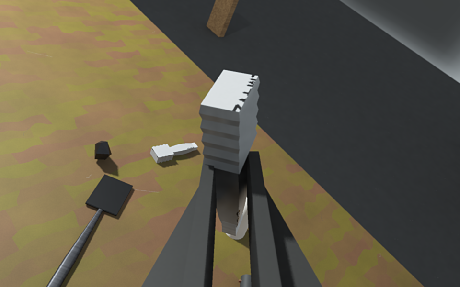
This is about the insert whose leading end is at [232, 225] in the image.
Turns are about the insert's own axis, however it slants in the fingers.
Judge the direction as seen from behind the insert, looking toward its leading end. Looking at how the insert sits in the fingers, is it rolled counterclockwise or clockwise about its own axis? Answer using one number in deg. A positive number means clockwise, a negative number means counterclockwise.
19
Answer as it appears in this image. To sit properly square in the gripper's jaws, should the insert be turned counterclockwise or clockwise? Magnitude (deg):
19 deg counterclockwise
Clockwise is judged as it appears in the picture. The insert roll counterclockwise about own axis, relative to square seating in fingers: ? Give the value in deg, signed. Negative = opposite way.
-19
